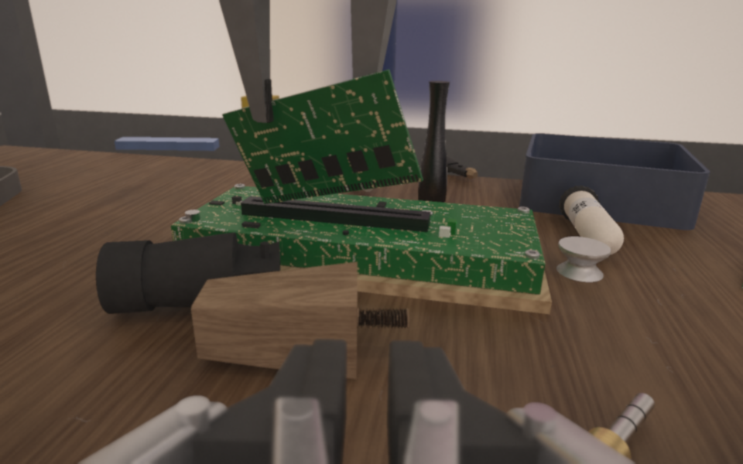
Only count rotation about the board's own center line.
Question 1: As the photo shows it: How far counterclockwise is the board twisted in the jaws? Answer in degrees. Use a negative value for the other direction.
-9
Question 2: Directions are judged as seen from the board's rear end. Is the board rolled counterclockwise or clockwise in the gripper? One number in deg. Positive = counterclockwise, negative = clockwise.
-9
